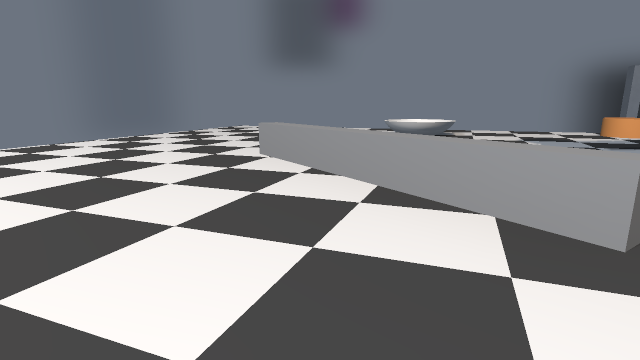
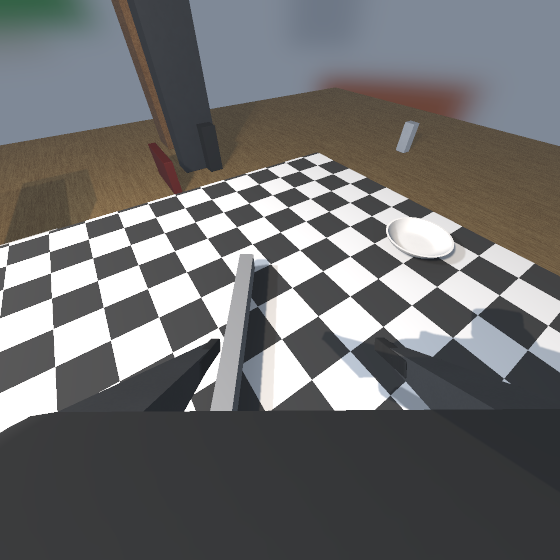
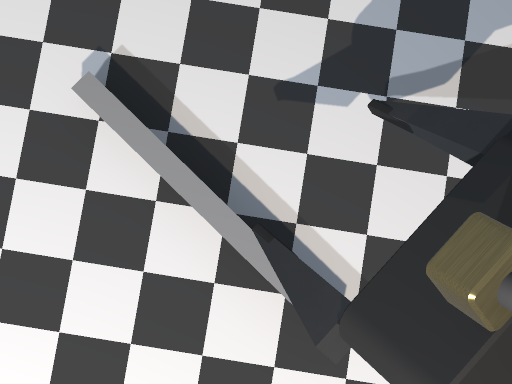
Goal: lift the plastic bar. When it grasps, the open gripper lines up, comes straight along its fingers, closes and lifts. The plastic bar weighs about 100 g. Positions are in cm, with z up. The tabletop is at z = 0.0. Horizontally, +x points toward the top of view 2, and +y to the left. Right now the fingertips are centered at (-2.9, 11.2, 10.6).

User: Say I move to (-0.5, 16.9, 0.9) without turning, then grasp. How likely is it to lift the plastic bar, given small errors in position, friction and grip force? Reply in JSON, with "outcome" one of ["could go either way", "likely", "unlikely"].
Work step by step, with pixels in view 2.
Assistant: Open fingertips: (186, 366) and (279, 365)
Their height above the table: 0.9 cm
Way in: clear.
The fingers overlap it by 2.7 cm from their tips.
Width at the pads: 1.7 cm
Once gripped, the pads press on it head-on.
Weight: about 100 g
Center of mass: (234, 348)
The pads can hold that.
Answer: {"outcome": "likely"}

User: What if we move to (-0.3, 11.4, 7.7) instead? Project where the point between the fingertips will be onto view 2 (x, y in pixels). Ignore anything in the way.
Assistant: (292, 329)

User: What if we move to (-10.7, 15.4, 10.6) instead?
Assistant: (195, 539)

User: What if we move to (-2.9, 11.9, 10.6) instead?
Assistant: (286, 344)

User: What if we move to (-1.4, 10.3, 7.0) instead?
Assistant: (306, 347)

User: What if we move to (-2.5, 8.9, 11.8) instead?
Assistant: (339, 329)

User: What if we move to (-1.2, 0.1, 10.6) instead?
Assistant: (471, 318)

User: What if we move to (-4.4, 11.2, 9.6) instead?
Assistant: (297, 375)

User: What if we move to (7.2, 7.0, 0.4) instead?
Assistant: (324, 303)
